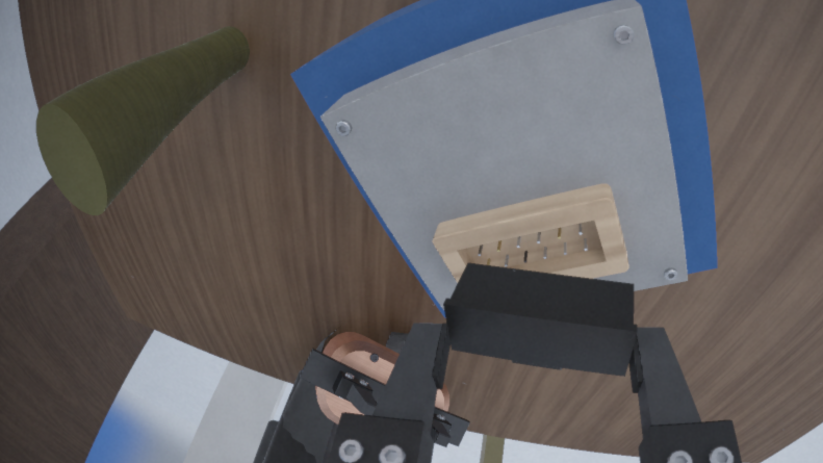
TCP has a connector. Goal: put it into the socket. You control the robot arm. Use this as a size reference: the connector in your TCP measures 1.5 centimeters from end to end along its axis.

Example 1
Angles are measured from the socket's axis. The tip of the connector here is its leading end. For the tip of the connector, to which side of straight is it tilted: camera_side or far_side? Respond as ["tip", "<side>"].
["tip", "far_side"]
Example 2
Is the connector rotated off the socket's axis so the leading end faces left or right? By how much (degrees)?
7.6° right
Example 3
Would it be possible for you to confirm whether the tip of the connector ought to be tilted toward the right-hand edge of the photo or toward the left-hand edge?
It ought to be tilted toward the left-hand edge.
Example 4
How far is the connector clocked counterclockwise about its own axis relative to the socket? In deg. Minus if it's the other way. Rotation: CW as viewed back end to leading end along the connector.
-18.2
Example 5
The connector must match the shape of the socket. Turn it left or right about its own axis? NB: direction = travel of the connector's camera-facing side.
Left
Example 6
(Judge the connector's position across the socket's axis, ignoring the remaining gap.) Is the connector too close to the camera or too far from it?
Too close
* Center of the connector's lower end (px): (548, 295)
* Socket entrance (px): (531, 255)
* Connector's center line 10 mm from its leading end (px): (541, 325)
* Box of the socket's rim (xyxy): [456, 220, 606, 286]
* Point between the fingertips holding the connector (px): (538, 332)
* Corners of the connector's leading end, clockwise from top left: (468, 261), (634, 282), (624, 326), (473, 305)
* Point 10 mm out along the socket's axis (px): (529, 281)
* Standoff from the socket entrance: 19.4 mm
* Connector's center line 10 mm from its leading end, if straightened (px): (547, 328)
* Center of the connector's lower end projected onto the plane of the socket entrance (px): (551, 242)
